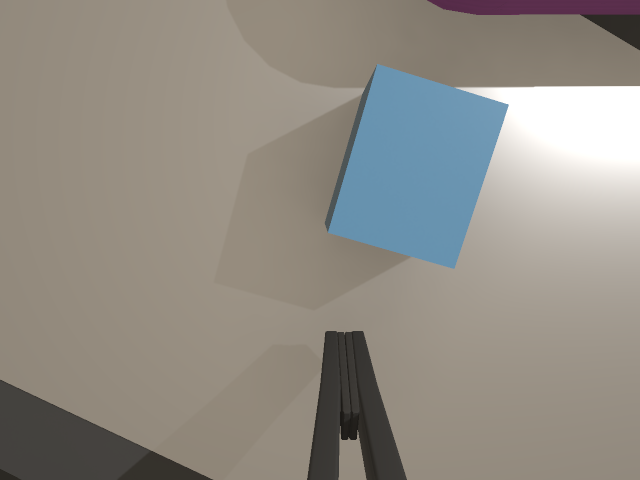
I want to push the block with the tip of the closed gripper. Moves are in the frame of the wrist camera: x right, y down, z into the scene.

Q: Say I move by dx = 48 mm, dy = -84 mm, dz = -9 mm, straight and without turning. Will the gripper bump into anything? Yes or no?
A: Yes
